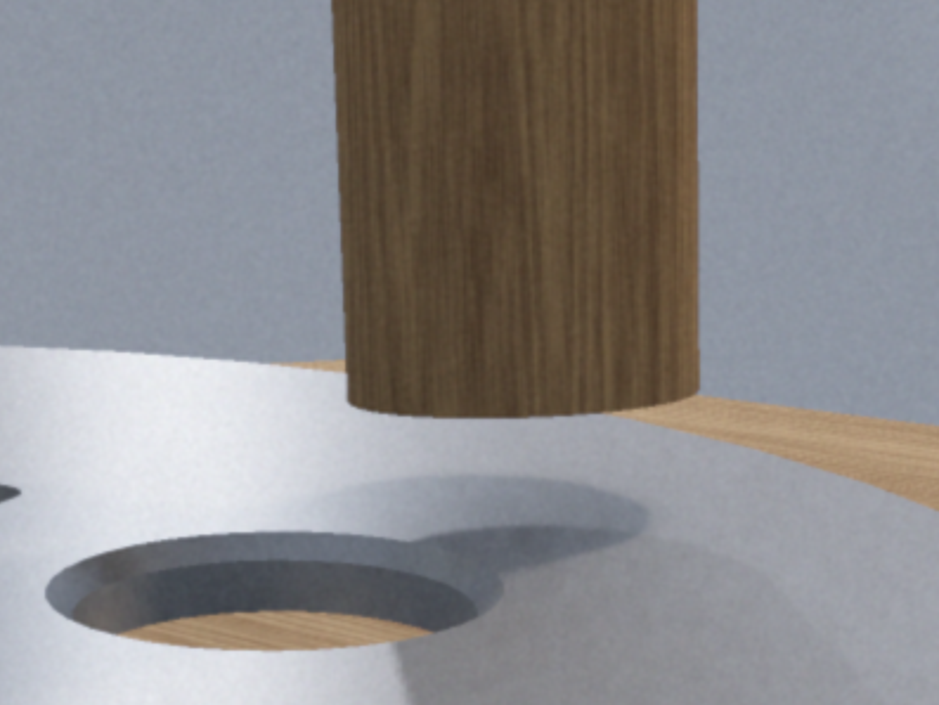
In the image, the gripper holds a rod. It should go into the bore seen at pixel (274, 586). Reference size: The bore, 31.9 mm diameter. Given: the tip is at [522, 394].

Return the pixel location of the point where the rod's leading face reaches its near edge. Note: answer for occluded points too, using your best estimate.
[529, 418]

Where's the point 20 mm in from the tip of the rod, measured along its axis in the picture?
[516, 161]

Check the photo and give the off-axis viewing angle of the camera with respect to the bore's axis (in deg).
75

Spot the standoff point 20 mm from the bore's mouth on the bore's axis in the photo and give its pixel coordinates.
[272, 331]

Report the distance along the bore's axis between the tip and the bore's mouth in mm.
9.6 mm

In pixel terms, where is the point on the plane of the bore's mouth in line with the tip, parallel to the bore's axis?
[519, 501]

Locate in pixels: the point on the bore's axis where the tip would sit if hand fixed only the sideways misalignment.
[273, 465]

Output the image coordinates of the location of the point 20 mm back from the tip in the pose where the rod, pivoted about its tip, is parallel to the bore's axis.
[527, 162]

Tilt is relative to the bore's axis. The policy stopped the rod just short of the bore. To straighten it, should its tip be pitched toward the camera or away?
Its tip should be pitched away from the camera.

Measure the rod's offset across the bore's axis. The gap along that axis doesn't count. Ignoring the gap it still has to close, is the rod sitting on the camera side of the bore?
No

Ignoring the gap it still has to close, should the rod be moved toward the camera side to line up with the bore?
Yes

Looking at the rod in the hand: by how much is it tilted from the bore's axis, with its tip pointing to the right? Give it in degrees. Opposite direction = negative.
2
